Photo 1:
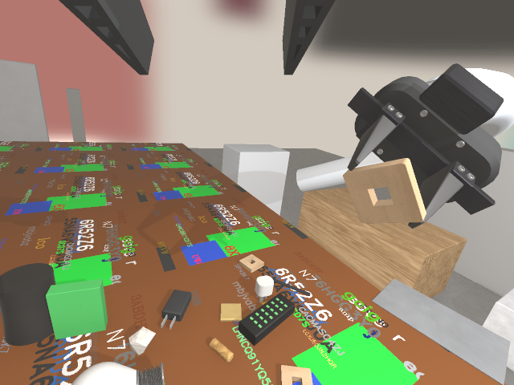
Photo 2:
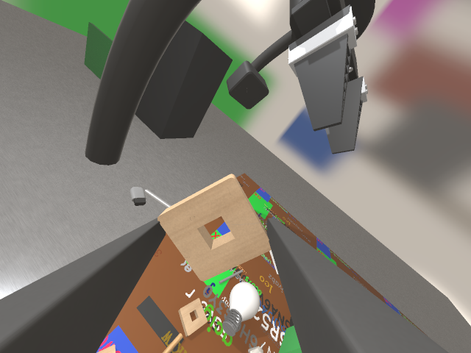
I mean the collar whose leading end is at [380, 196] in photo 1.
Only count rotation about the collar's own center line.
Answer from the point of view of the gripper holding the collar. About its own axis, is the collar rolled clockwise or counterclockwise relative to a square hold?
counterclockwise
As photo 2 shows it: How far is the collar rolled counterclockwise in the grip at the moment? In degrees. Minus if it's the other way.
28.9
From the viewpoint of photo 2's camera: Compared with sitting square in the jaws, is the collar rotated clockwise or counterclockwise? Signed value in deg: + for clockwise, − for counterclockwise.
-28.9
